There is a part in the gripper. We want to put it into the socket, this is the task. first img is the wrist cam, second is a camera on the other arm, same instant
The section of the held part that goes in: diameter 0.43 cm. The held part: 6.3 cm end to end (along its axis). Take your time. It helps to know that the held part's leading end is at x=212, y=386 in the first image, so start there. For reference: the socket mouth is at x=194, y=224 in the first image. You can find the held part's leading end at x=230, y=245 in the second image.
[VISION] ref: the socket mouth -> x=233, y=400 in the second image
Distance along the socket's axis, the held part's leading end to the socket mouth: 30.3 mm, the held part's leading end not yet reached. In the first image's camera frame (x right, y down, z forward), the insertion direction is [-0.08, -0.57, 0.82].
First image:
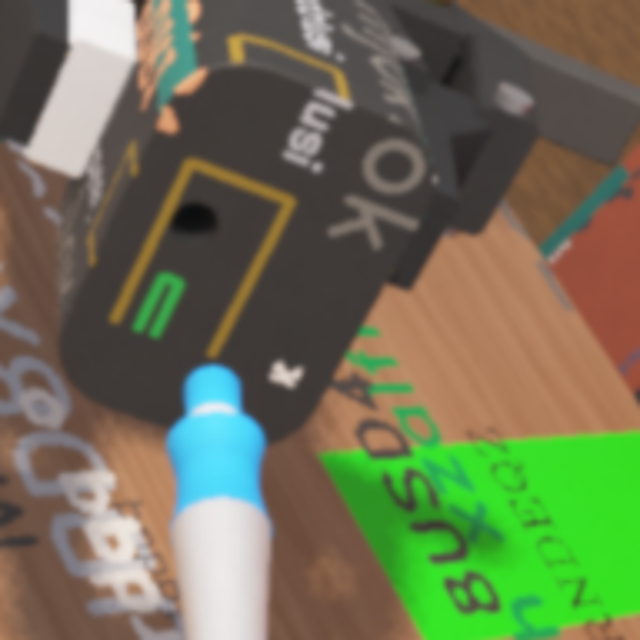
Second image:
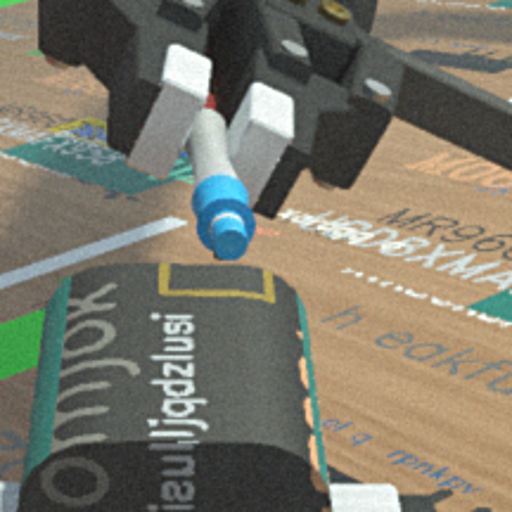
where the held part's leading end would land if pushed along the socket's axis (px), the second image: x=239, y=391
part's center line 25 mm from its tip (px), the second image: x=214, y=181
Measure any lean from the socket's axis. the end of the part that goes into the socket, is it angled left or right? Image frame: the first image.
right
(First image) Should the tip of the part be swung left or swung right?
It should be swung left.
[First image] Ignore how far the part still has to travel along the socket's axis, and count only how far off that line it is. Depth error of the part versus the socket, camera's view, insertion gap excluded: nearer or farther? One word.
nearer
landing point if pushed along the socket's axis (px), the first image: x=193, y=211
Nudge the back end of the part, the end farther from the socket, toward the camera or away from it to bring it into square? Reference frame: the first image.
Toward the camera
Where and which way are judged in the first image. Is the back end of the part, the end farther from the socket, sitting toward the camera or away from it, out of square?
Away from it
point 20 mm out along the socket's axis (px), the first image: x=205, y=334
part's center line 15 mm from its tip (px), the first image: x=219, y=521
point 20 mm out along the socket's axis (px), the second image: x=228, y=298
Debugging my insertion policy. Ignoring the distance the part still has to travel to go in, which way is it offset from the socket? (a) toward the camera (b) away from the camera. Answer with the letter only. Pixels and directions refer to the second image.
a
